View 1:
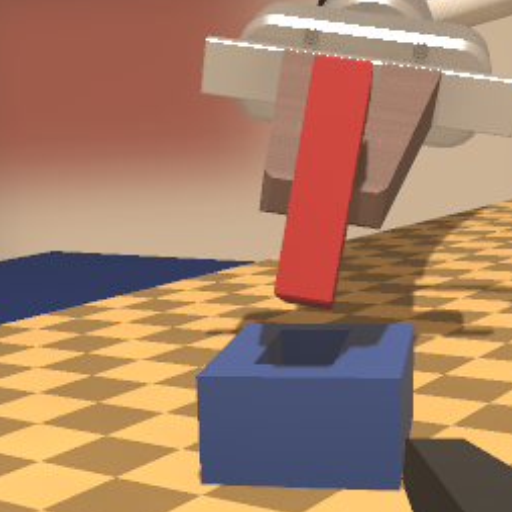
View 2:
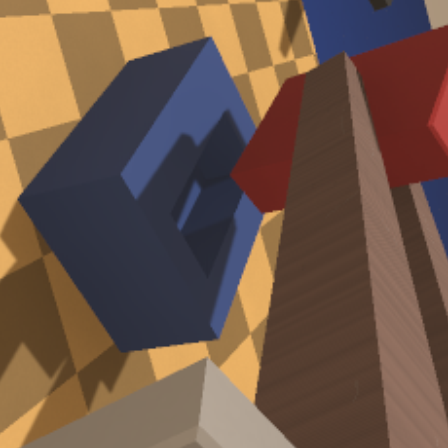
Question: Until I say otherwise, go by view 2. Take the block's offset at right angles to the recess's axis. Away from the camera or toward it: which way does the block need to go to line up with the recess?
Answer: toward
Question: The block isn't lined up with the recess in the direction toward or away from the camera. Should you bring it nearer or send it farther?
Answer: Nearer
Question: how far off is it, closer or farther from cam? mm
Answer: farther, 9 mm
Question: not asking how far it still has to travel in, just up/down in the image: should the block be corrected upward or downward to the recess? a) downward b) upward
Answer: a
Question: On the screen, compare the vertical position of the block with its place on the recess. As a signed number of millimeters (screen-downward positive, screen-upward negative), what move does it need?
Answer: +7 mm
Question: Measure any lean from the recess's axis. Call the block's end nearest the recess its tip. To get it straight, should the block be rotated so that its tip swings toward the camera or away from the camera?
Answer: Toward the camera
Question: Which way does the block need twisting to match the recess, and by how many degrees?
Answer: Clockwise, 5°
